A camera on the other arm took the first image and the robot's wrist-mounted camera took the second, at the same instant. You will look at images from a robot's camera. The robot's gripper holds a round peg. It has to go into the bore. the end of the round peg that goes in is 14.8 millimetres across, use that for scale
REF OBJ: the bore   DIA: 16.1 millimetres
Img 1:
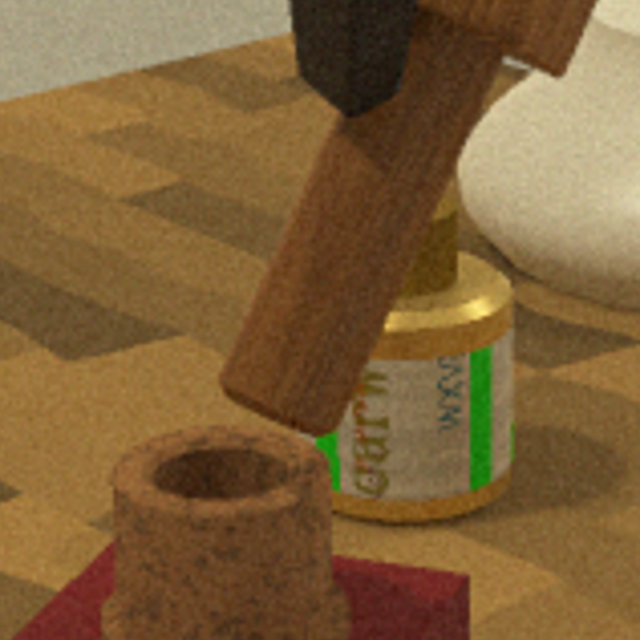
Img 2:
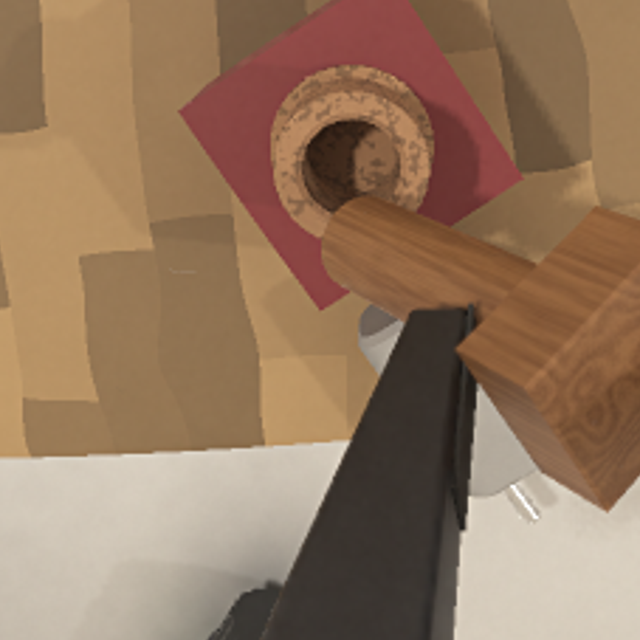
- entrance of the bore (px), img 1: (221, 466)
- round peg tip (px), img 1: (272, 415)
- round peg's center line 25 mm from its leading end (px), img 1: (363, 212)
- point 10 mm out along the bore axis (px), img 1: (219, 386)
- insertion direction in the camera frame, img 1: [0.01, 0.95, 0.31]
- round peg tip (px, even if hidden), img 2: (358, 240)
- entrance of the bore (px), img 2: (351, 169)
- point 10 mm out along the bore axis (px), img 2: (351, 183)
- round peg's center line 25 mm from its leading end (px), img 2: (452, 287)
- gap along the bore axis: 9 mm
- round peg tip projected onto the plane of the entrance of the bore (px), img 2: (358, 225)
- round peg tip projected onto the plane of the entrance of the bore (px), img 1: (274, 490)

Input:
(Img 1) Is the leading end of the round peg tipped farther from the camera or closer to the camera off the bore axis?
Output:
closer

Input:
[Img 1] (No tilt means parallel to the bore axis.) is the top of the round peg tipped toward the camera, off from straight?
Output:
no

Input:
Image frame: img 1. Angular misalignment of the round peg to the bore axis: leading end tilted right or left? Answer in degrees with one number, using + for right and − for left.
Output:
-26

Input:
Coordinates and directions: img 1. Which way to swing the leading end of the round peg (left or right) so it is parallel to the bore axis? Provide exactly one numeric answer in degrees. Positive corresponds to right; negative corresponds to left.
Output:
26

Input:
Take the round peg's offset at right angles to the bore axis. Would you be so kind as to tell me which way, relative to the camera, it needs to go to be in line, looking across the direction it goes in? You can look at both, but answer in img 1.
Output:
Away from the camera

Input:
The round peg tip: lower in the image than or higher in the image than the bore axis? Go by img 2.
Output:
lower

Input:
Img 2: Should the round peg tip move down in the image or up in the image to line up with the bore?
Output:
up
